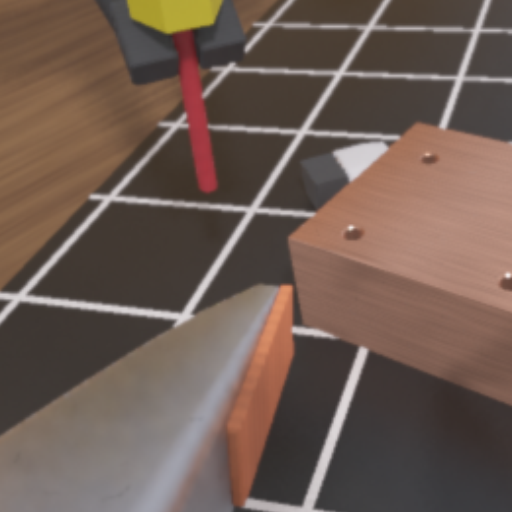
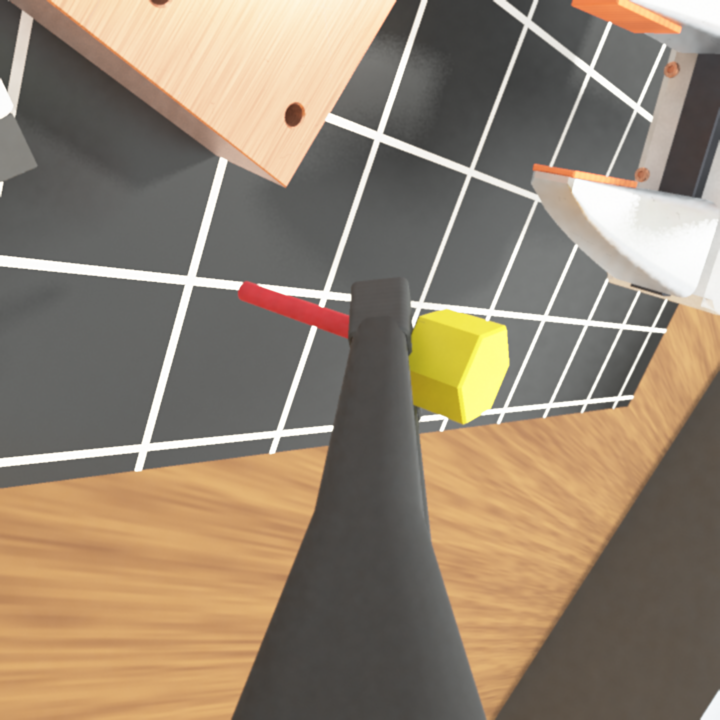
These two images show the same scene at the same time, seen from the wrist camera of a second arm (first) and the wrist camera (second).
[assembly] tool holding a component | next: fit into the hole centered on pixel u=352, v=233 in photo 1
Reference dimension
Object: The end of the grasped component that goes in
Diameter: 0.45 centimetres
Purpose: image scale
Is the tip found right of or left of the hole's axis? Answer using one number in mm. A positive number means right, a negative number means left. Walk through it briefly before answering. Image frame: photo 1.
Tip at (208, 186), hole at (352, 233)
Gap along the axis ≈ 6.9 mm
Pushed straight in, it lands at (213, 208)
Its miss has a component of 132.2 px left
Scale that way ≈ 3.91 px/mm
Offset = 132.2 / 3.91 = 33.8 mm
=> -33.8
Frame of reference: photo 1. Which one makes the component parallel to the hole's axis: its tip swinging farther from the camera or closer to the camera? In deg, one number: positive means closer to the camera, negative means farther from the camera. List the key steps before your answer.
Tip at (208, 186)
30 mm back along its center line: (191, 88)
If it were straight, that would be at (181, 78)
The difference has a component of 9.1 px closer to the camera
At about 1.77 px/mm, that's 9.1 / 1.77 = 5.1 mm
Its rear end leans asin(5.1 / 30) = 10° that way, so its tip points farther from the camera
=> 10
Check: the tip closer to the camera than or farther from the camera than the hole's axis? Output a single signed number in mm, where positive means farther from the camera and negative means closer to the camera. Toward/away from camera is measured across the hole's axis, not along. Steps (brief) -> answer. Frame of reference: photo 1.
Photo 1: tip at (208, 186), hole at (352, 233)
Photo 2: tip at (244, 290), hole at (294, 115)
Let g be the gap along the axis, d the offset away from photo 1's camera, and s the offset to the right in photo 1
s ≈ -33.8 mm
In photo 1 it looks 16.2 mm out along the axis: 0.81 g + 0.58 d + 0.06 s = 16.2
In photo 2 it looks 0.2 mm out along the axis: 0.65 g - 0.69 d - 0.32 s = 0.2
Solving: g = 6.9 mm, d = 21.8 mm
=> 21.8
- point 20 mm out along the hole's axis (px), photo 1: (344, 163)
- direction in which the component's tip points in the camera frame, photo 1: [-0.05, 0.68, 0.73]
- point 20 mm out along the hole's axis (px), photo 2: (354, 137)
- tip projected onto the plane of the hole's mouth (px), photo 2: (227, 279)
